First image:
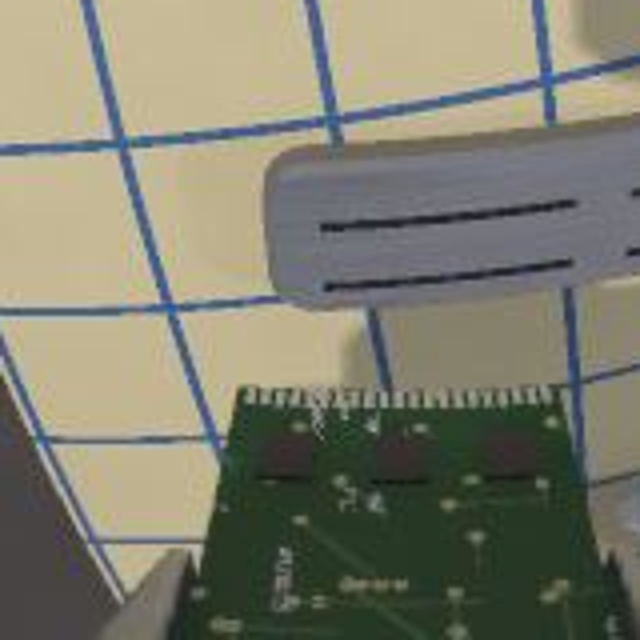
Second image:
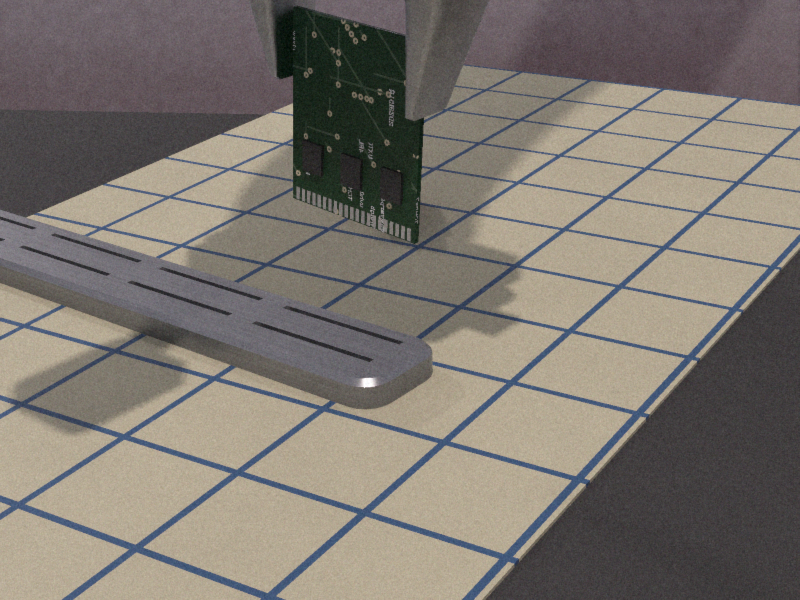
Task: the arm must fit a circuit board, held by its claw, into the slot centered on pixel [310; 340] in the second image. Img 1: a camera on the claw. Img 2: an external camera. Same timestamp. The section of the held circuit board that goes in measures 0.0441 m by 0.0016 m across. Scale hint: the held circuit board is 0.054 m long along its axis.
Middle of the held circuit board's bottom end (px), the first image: (398, 394)
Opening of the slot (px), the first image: (450, 218)
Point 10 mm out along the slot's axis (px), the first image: (459, 249)
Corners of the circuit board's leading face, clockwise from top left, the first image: (240, 384), (555, 383), (554, 391), (241, 392)
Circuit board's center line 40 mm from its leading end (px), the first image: (401, 618)
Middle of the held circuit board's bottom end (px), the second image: (353, 219)
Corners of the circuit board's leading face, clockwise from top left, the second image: (293, 198), (297, 197), (417, 242), (413, 244)
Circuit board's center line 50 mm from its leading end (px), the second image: (357, 39)
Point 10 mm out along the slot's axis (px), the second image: (308, 308)
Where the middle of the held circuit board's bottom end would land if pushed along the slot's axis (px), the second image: (359, 343)
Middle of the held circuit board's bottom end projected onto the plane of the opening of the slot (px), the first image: (378, 254)
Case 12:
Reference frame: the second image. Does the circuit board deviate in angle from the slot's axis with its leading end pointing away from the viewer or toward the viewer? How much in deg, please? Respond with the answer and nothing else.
Away, 3 degrees
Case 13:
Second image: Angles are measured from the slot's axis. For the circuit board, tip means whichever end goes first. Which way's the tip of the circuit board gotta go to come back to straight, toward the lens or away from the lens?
Toward
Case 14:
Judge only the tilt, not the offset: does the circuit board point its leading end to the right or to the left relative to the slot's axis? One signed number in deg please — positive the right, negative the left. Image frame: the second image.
-4
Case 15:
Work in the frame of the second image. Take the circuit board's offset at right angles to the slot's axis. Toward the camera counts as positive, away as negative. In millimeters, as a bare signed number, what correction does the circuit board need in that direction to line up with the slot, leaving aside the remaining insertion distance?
-3.4
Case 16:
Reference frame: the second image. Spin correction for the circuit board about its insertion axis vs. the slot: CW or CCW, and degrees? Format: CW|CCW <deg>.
CCW 2
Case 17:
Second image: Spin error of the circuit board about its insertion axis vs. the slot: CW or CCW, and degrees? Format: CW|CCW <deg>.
CW 2
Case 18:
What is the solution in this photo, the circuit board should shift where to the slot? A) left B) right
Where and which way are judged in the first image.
B
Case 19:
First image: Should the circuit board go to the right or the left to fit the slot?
It should go to the right.
